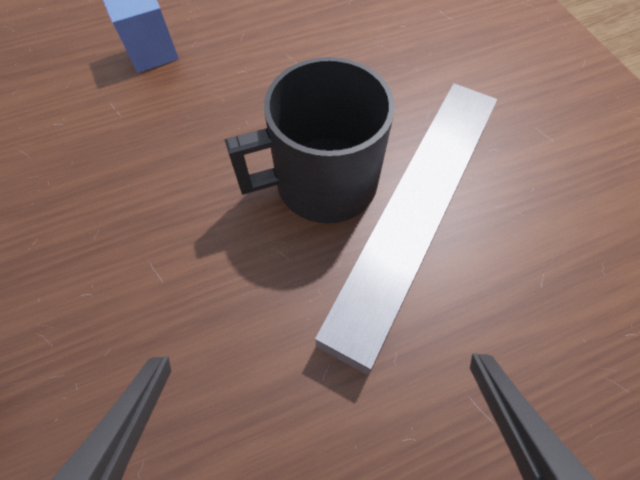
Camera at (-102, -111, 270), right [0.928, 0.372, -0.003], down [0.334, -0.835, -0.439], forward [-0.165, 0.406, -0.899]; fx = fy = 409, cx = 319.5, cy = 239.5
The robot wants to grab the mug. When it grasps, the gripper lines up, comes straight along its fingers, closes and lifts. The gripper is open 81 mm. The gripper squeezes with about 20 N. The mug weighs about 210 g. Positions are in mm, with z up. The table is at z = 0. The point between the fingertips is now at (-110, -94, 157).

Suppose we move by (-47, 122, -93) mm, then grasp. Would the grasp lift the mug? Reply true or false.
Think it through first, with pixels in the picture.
Open fingertips: (257, 168) and (389, 167)
Their height above the table: 64 mm
Way in: clear.
The fingers overlap it by 7 mm from their tips.
They only catch its edge, so the first finger pushes it aside.
Answer: false

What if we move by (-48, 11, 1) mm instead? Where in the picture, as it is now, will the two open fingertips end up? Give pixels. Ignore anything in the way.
(48, 264) and (320, 262)
